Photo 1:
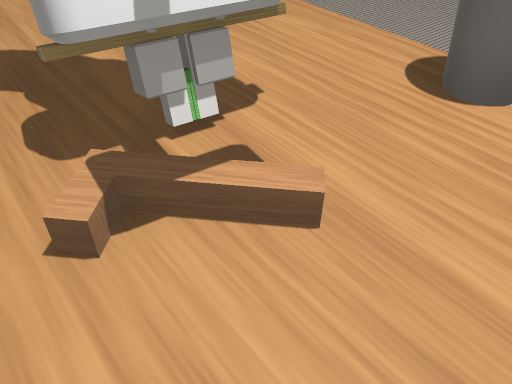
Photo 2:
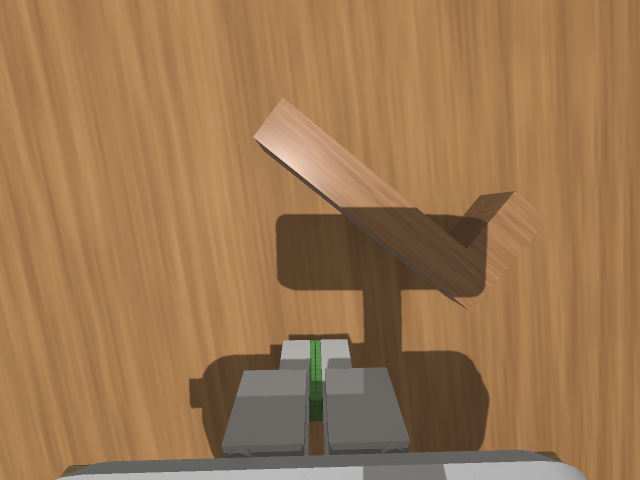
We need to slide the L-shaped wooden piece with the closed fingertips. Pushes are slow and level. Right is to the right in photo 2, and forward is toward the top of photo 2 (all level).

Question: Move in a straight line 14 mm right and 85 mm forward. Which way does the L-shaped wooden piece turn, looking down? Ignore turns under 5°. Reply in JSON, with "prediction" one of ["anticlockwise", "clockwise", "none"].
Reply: {"prediction": "clockwise"}
